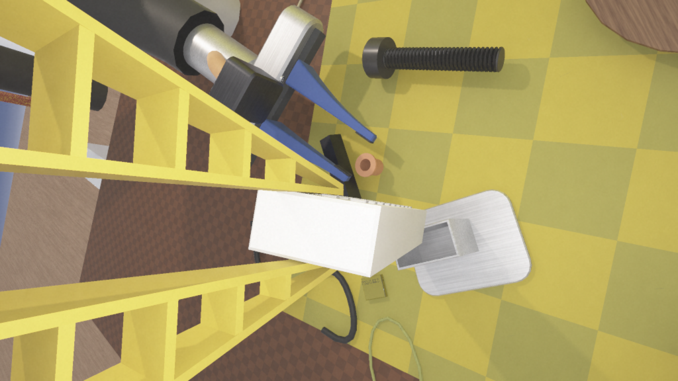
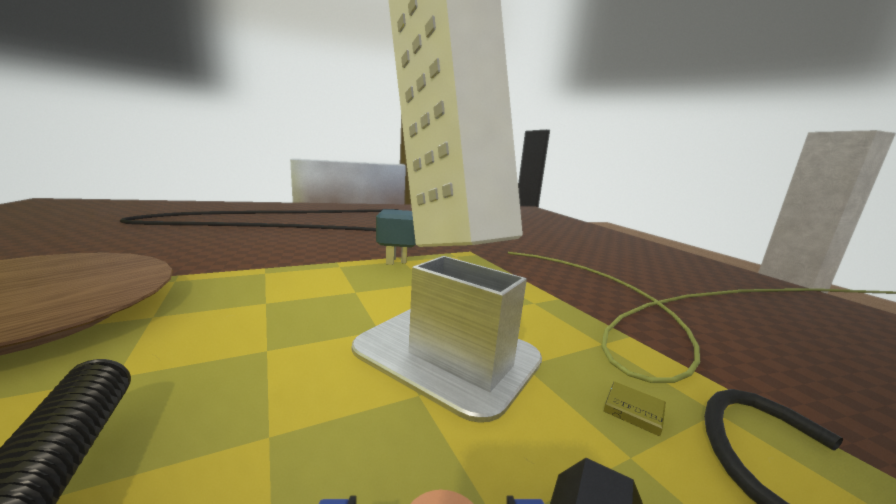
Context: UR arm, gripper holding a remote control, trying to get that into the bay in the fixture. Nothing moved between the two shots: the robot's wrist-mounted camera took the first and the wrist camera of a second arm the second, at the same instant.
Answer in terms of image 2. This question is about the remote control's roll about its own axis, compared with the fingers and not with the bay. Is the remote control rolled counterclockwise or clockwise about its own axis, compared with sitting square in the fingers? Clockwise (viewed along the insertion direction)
Clockwise
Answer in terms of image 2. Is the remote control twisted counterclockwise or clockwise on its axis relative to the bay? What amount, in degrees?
Clockwise, 26°
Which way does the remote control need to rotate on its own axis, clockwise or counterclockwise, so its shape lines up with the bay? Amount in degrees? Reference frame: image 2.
Counterclockwise, 26°
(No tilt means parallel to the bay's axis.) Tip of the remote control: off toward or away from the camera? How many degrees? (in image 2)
Toward, 12°
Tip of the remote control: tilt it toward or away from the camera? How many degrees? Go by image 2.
Away, 12°
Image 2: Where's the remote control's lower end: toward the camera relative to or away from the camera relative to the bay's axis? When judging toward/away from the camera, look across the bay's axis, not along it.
Toward
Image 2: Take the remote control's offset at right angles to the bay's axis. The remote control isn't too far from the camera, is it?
No, it isn't.
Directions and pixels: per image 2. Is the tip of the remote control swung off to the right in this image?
Yes.
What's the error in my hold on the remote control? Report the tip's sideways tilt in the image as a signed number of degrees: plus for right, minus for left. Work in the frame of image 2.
11°
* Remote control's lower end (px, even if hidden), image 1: (392, 221)
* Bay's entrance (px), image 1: (422, 245)
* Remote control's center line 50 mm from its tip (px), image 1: (373, 223)
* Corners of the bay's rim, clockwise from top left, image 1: (391, 237), (447, 221), (456, 254), (399, 267)
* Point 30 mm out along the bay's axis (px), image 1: (400, 248)
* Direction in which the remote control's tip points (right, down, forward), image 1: [0.32, 0.06, 0.95]
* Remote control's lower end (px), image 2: (463, 243)
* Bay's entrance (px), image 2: (468, 272)
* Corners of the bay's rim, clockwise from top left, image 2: (417, 266), (444, 256), (522, 278), (500, 292)
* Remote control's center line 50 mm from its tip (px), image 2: (448, 94)
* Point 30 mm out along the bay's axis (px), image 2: (475, 198)
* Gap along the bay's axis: 16.8 mm
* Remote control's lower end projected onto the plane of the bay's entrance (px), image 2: (459, 288)
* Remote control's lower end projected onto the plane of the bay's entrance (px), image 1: (405, 220)
